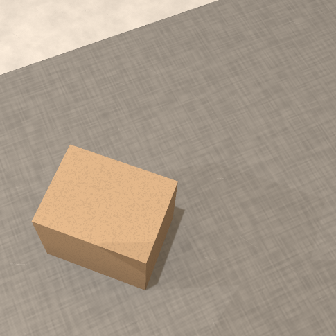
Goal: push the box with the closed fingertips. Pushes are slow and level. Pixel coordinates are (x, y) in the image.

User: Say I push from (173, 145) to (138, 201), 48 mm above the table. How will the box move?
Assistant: It slides, and turns clockwise by about 15° (seen from above).
